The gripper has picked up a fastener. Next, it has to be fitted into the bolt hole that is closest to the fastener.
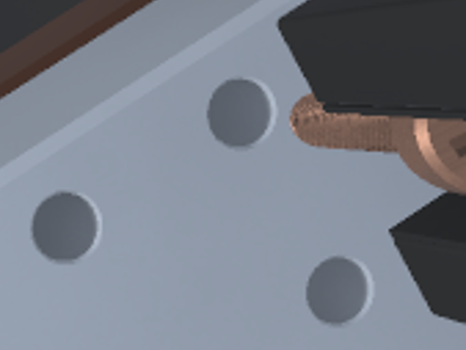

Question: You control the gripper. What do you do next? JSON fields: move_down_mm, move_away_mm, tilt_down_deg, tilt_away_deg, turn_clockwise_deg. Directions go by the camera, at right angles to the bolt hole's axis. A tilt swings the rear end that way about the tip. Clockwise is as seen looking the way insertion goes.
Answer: {"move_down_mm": -0.2, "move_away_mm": -2.8, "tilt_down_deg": 1, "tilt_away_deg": 19, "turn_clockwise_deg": 0}
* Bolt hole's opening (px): (242, 113)
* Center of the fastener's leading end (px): (320, 119)
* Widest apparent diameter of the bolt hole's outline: 68 px
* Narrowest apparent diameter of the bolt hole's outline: 62 px
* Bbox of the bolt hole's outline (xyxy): [210, 79, 273, 146]
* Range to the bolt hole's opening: 14.8 cm
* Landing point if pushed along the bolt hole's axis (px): (265, 115)
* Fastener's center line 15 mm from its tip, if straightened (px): (441, 126)
